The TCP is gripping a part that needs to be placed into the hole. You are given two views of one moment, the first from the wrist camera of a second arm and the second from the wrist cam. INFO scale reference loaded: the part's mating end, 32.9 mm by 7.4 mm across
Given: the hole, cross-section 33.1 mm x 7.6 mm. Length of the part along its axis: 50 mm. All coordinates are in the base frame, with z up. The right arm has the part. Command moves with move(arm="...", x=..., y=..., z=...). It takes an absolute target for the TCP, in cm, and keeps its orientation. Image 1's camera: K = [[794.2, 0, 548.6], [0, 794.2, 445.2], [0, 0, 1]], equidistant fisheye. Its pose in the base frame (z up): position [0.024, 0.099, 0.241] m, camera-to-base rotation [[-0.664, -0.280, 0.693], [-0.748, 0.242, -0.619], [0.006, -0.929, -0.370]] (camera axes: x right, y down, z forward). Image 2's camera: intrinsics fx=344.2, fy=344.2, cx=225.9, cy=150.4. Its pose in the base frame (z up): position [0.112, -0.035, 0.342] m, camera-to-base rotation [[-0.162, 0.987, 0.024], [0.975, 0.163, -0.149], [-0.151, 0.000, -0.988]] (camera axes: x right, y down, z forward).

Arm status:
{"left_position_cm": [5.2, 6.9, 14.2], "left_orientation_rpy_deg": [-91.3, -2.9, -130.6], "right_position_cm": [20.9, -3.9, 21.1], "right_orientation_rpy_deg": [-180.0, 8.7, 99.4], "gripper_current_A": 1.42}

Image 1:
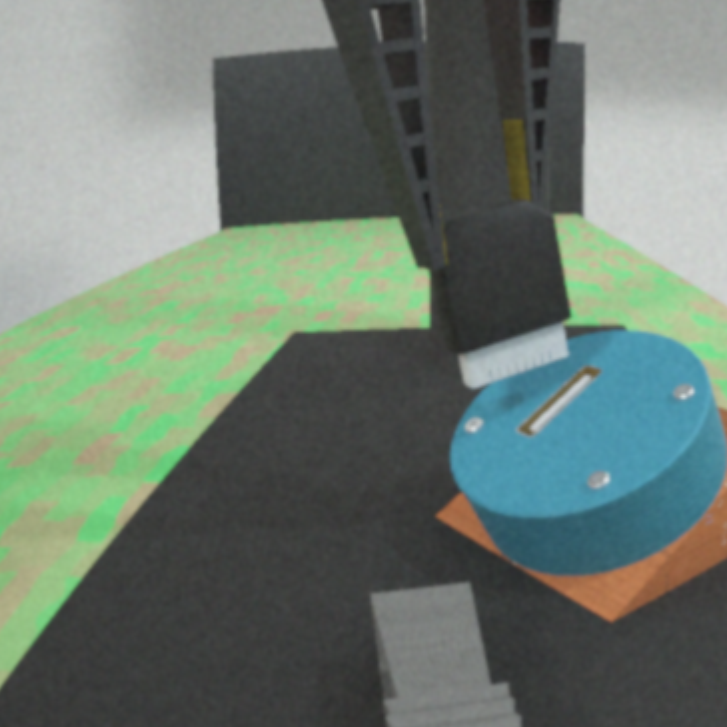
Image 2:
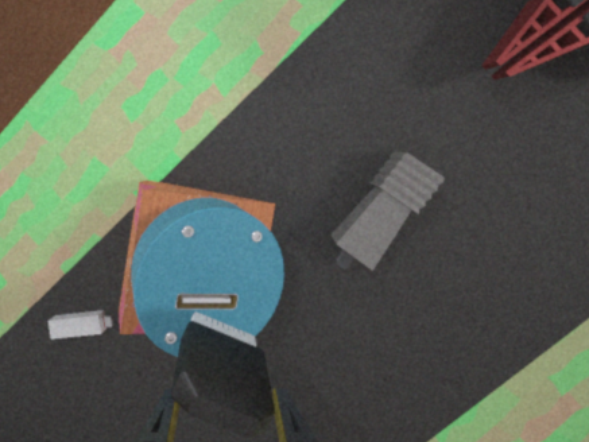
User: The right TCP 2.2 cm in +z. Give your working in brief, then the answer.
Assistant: Now at [20.9, -3.9, 21.1]
Move by [0.0, 0.0, 2.2]
x: 20.9 + 0.0 = 20.9
y: -3.9 + 0.0 = -3.9
z: 21.1 + 2.2 = 23.3
Answer: move(arm="right", x=20.9, y=-3.9, z=23.3)

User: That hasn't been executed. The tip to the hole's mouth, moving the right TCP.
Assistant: move(arm="right", x=20.2, y=-5.0, z=20.1)

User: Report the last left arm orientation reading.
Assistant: [-91.3, -2.9, -130.6]
